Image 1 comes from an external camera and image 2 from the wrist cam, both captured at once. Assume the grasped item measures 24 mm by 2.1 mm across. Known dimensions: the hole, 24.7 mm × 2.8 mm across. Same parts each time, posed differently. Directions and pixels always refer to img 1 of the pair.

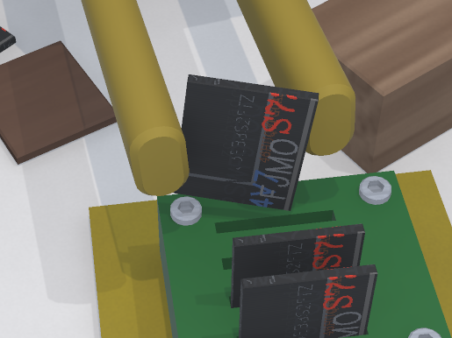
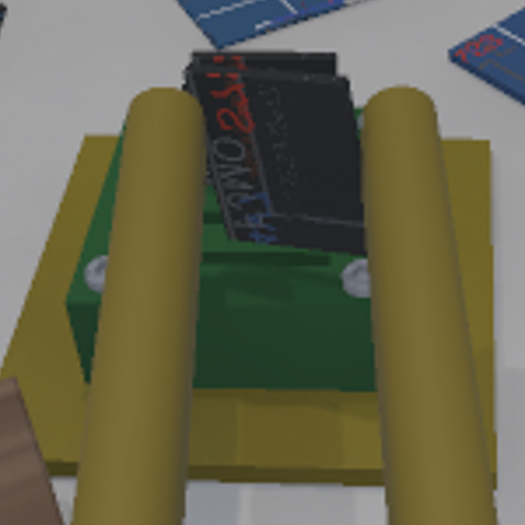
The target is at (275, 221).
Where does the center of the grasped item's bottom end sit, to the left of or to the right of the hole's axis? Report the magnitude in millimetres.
Left, 9.0 mm

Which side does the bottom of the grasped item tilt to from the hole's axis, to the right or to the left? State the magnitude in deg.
Left, 6°

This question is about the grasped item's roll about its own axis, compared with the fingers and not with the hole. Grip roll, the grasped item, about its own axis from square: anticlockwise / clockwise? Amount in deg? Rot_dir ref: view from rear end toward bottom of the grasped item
Clockwise, 21°

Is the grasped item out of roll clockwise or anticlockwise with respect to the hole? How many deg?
Clockwise, 15°

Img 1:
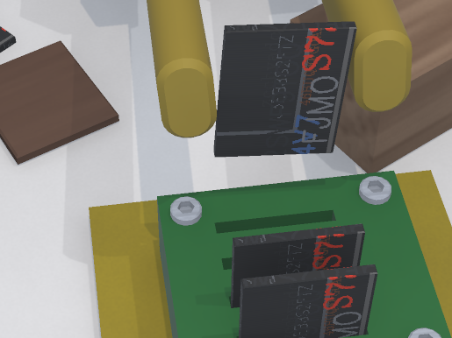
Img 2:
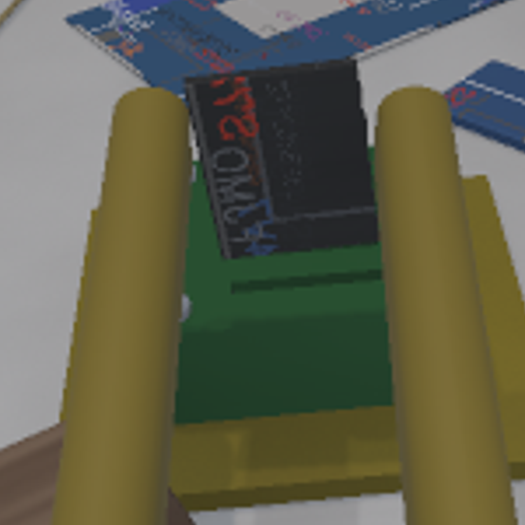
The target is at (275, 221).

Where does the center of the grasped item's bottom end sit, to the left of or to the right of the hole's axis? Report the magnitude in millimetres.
Left, 1.4 mm

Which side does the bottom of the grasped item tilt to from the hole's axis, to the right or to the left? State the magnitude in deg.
Left, 3°

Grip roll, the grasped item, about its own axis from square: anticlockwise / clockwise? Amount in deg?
0°

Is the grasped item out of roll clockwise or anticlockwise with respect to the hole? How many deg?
Clockwise, 2°

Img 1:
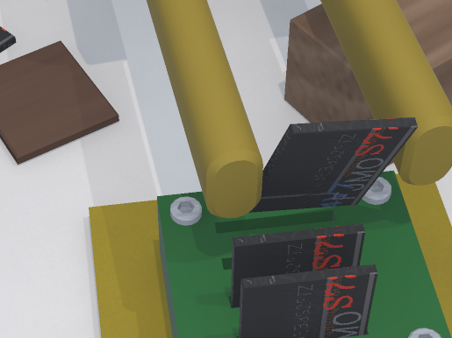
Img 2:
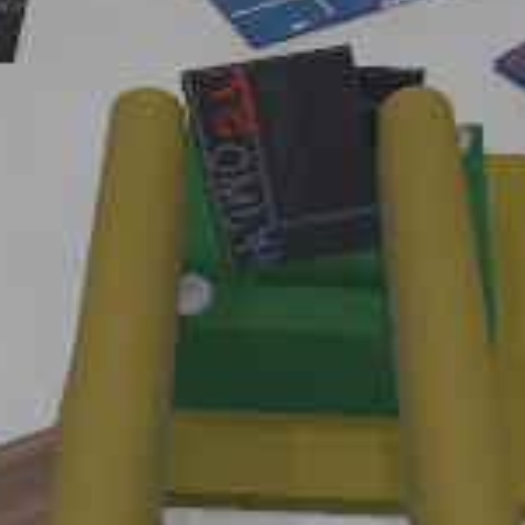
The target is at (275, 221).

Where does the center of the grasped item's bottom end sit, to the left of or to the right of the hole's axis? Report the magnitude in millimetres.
Right, 4.8 mm

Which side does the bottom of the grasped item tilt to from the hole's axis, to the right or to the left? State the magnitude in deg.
Left, 15°

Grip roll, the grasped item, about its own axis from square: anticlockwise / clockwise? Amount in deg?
Clockwise, 1°

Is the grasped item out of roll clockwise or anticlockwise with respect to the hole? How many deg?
Anticlockwise, 4°

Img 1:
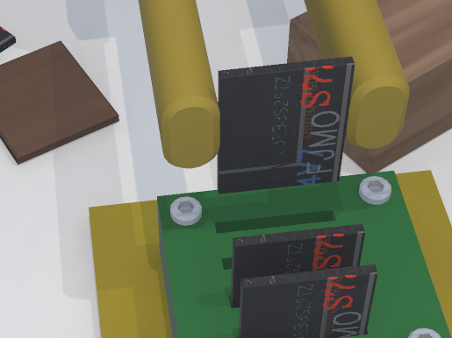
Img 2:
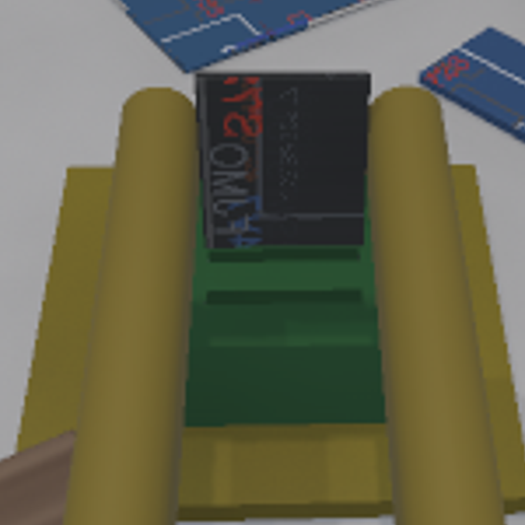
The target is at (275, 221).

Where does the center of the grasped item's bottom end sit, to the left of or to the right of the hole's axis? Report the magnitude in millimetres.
0.0 mm

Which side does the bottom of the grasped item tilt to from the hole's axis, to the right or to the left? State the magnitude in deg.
0°

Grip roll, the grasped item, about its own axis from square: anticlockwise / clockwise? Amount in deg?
0°

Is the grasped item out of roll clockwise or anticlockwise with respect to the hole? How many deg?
0°

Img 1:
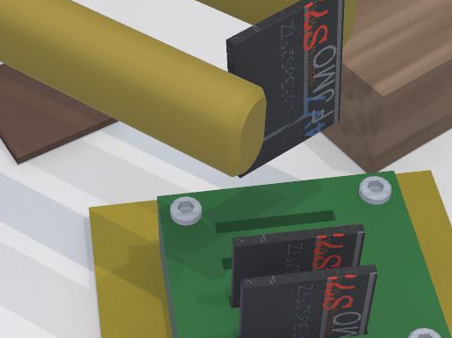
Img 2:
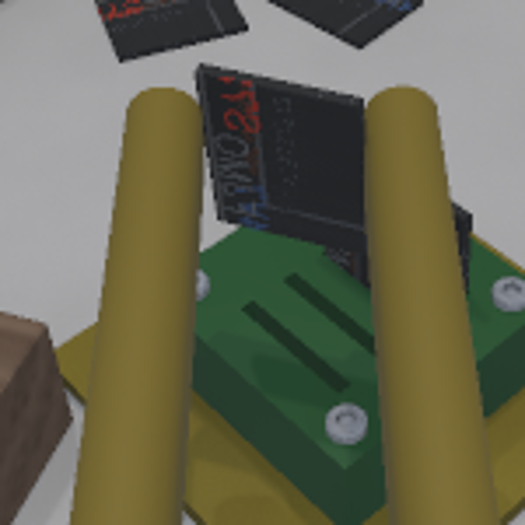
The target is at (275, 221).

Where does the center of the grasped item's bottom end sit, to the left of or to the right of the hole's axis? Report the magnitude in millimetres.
Right, 1.2 mm

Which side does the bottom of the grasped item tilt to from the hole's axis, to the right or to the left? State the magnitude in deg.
Right, 3°

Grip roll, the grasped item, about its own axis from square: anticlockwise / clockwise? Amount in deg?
Clockwise, 21°

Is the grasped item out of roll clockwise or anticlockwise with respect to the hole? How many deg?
Anticlockwise, 29°
